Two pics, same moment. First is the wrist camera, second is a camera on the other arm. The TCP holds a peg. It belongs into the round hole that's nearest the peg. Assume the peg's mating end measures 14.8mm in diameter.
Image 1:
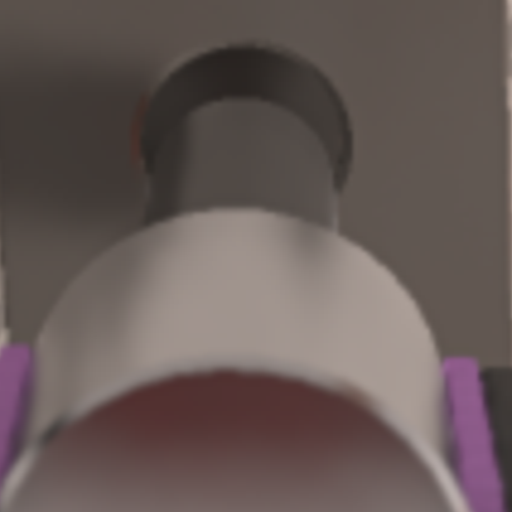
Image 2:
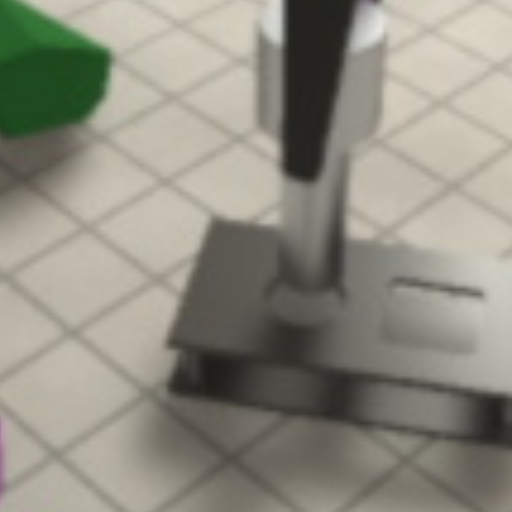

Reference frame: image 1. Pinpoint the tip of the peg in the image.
(241, 186)
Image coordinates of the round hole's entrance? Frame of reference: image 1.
(241, 146)
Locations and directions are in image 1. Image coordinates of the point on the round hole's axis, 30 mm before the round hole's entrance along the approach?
(236, 276)
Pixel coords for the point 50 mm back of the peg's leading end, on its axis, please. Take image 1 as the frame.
(234, 459)
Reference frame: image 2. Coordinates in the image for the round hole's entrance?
(305, 296)
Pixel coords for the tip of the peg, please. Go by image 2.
(310, 271)
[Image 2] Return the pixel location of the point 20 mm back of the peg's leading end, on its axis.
(314, 201)
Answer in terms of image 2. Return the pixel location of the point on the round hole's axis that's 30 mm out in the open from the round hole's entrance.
(310, 192)
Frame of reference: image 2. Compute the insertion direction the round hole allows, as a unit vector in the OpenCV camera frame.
[-0.04, 0.77, 0.63]
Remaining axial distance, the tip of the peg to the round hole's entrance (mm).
7.6 mm
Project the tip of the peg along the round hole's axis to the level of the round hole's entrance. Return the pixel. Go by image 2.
(309, 296)
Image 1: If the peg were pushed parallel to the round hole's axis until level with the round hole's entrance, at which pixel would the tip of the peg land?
(242, 157)
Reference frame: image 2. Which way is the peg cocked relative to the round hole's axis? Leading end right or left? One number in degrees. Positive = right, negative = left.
0
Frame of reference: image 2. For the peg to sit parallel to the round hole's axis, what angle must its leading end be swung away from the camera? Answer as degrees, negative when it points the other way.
0
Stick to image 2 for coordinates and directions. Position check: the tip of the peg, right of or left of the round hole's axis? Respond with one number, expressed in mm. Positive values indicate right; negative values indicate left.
0.9
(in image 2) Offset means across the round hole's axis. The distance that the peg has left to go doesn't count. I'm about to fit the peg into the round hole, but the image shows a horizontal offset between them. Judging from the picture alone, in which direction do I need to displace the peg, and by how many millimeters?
Left, 0.9 mm.
